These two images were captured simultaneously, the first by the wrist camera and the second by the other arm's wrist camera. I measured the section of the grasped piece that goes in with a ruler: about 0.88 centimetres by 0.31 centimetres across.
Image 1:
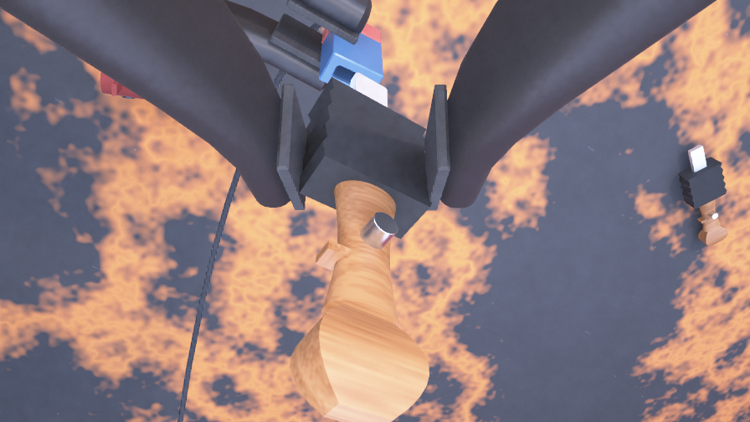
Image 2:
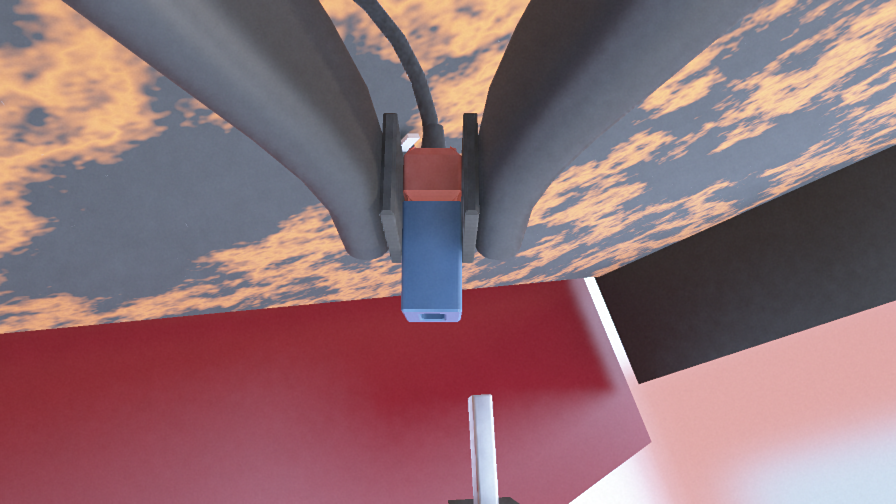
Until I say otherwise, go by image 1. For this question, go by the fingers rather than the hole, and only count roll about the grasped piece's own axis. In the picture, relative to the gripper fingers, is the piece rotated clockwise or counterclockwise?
It's rotated clockwise.
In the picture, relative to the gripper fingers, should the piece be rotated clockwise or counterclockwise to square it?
It should be rotated counterclockwise.
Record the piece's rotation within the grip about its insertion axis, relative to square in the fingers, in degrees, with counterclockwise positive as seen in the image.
-32°
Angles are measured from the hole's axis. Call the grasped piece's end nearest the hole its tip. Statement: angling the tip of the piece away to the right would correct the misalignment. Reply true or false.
false
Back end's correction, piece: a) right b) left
a
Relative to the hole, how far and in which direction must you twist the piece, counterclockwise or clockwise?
Twist it 3° counterclockwise.
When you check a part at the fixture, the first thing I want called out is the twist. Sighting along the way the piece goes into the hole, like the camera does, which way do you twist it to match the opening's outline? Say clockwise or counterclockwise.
counterclockwise
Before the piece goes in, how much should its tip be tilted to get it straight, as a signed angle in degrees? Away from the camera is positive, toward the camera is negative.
-4°
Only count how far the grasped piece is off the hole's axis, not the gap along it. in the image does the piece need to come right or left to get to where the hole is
left
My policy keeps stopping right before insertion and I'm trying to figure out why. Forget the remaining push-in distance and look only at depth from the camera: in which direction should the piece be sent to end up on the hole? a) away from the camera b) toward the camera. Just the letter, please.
a
